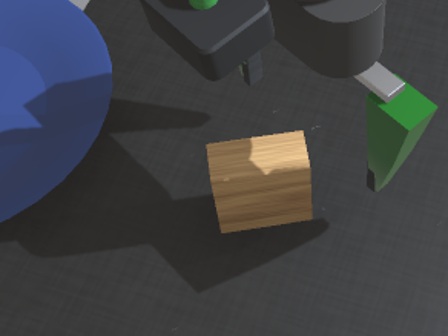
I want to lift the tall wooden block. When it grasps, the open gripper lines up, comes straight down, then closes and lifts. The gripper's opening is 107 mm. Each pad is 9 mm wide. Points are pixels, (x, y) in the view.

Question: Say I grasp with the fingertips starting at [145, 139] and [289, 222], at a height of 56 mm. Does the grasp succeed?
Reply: No.
